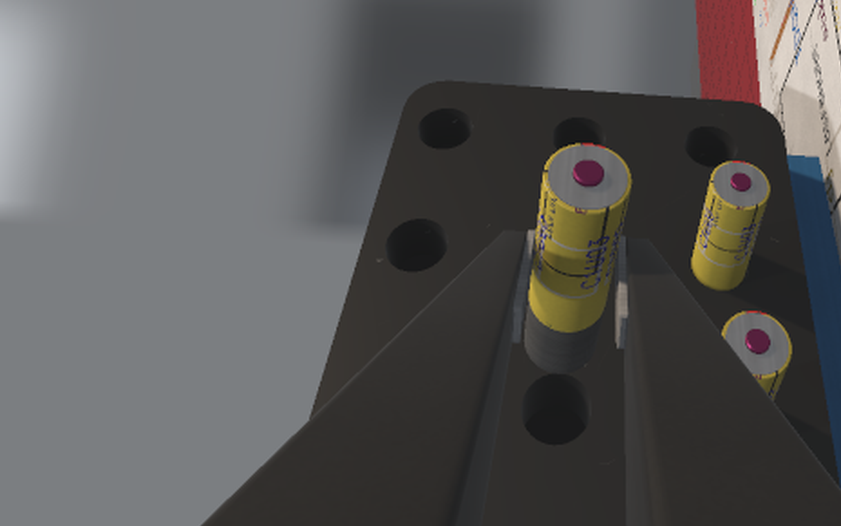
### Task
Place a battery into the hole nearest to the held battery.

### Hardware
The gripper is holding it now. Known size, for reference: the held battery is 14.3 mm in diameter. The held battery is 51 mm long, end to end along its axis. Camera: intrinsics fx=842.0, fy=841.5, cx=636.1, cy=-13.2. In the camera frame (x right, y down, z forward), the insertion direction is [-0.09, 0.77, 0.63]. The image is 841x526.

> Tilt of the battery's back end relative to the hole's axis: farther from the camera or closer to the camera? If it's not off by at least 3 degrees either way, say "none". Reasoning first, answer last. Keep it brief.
If it were straight, the battery would be seen about 28° from end-on
It's seen about 29° from end-on
Its back end leans 29 - 28 = 1° farther from the camera, so its tip points closer to the camera
Answer: none
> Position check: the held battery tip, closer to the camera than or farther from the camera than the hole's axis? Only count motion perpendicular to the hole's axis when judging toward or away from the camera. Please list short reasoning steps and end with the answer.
Tip at (560, 339), hole at (556, 408)
Gap along the axis ≈ 34.0 mm
Pushed straight in, it lands at (555, 416)
Its miss has a component of 8.6 px closer to the camera
Scale that way ≈ 4.61 px/mm
Offset = 8.6 / 4.61 = 1.9 mm
Answer: closer
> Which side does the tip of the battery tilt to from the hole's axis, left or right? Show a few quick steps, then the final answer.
Tip at (560, 339)
50 mm back along its center line: (588, 175)
If it were straight, that would be at (570, 180)
The difference has a component of 17.1 px right
At about 6.28 px/mm, that's 17.1 / 6.28 = 2.7 mm
Its back end leans asin(2.7 / 50) = 3° that way, so its tip points left
Answer: left
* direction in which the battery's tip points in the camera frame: [-0.14, 0.78, 0.61]
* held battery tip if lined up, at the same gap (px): (561, 330)
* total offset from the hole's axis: 1.9 mm
